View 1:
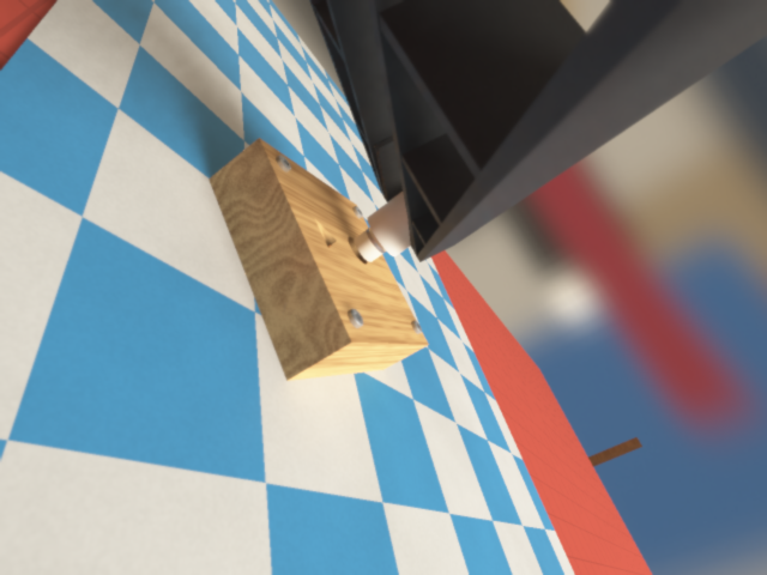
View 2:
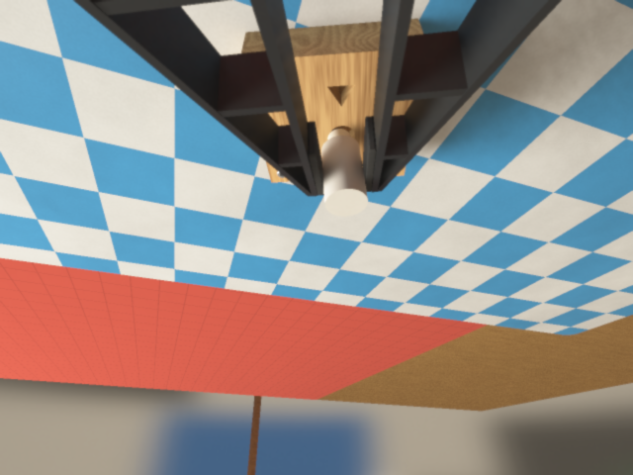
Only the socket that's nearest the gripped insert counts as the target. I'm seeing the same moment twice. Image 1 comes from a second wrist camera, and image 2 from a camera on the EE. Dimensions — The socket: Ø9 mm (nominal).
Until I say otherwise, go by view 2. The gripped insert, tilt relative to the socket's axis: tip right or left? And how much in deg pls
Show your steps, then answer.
Tip at [339, 137]
20 mm back along its center line: [343, 179]
If it were straight, that would be at [341, 179]
The difference has a component of 2.4 px right
At about 3.15 px/mm, that's 2.4 / 3.15 = 0.8 mm
Its rear end leans asin(0.8 / 20) = 2° that way, so its tip points left
=> 2° left
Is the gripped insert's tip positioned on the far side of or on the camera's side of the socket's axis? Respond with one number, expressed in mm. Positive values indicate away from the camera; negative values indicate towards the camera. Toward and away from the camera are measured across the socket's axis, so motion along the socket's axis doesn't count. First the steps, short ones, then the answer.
View 2: tip at [339, 137], socket at [342, 136]
View 1: tip at [362, 250], socket at [357, 250]
Let g be the gap along the axis, d the offset away from view 2's camera, and s the offset to the right in view 2
s ≈ -1.1 mm
In view 2 it looks 0.3 mm out along the axis: 0.64 g + 0.76 d + 0.01 s = 0.3
In view 1 it looks 1.1 mm out along the axis: 0.96 g + 0.26 d + 0.11 s = 1.1
Solving: g = 1.5 mm, d = -0.9 mm
=> -0.9
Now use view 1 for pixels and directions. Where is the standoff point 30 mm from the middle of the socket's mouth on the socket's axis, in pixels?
[450, 189]
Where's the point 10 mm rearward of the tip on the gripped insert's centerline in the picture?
[391, 229]
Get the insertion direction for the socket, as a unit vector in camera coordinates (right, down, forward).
[-0.82, 0.51, 0.28]
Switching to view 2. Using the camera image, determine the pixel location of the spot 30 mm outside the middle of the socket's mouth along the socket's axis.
[346, 201]
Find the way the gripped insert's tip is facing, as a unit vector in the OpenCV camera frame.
[-0.04, -0.83, 0.56]
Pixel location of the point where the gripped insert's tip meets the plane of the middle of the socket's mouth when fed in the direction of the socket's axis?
[338, 134]
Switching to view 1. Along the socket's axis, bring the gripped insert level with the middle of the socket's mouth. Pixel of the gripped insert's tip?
[358, 253]
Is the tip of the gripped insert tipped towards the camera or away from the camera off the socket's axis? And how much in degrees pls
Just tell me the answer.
1° towards
